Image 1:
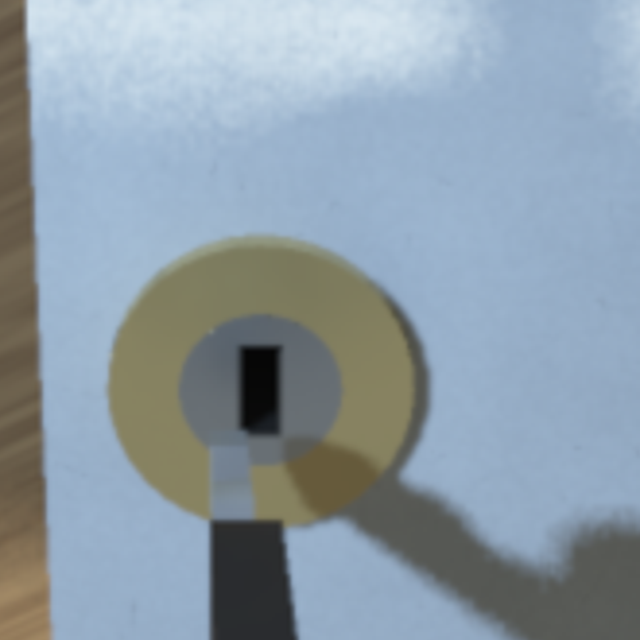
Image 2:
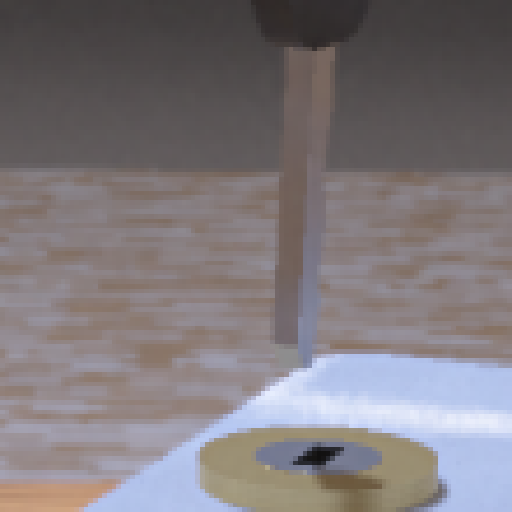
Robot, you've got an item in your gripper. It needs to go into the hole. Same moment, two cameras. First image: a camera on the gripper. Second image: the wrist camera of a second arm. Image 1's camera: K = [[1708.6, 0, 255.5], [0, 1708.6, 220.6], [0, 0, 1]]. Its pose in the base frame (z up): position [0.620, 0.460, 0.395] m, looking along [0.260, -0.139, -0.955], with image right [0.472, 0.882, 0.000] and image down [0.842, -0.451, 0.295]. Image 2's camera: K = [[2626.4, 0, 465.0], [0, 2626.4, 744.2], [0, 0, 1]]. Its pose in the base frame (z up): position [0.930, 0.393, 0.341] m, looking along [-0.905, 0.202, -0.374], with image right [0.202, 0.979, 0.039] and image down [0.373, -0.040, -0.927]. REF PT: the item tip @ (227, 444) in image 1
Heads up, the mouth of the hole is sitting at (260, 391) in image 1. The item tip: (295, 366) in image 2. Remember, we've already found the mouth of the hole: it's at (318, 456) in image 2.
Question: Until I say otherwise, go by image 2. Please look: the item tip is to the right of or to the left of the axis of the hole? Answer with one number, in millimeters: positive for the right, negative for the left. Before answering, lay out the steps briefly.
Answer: Leading end at (295, 366), hole at (318, 456)
Gap along the axis ≈ 9.3 mm
Pushed straight in, it lands at (293, 454)
Its miss has a component of 24.7 px to the left
Scale that way ≈ 9.61 px/mm
Offset = 24.7 / 9.61 = 2.6 mm
Final answer: -2.6
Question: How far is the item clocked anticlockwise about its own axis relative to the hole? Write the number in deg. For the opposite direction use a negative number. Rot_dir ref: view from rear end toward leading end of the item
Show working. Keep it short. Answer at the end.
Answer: Across its leading end, its midline runs from (282, 364) to (307, 368)
Matched to the hole, that would run from (282, 364) to (307, 368)
So it's rolled about 0°
Final answer: 0
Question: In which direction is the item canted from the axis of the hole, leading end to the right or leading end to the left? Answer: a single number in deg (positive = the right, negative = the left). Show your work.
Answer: Leading end at (295, 366)
30 mm back along its center line: (312, 70)
If it were straight, that would be at (299, 68)
The difference has a component of 12.5 px to the right
At about 10.16 px/mm, that's 12.5 / 10.16 = 1.2 mm
Its rear end leans asin(1.2 / 30) = 2° that way, so its leading end points to the left
Final answer: -2
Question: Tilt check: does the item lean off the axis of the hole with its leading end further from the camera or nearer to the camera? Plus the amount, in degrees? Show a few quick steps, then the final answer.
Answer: If it were straight, the item would be seen about 76° from end-on
It's seen about 75° from end-on
Its rear end leans 76 - 75 = 1° nearer to the camera, so its leading end points further from the camera
Final answer: 1° further
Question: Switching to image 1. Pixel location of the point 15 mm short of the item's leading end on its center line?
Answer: (233, 536)
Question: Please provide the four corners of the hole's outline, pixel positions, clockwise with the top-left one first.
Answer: (239, 344), (282, 344), (281, 436), (239, 436)
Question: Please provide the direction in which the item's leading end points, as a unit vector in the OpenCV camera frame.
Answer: [-0.04, -0.29, 0.95]
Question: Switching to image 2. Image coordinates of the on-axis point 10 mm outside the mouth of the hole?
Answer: (320, 362)
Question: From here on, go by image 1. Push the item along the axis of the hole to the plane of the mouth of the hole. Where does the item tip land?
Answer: (229, 396)
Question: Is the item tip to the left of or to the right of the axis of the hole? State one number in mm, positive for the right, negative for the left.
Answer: -2.6
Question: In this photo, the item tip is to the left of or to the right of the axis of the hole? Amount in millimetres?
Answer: 2.6 mm left
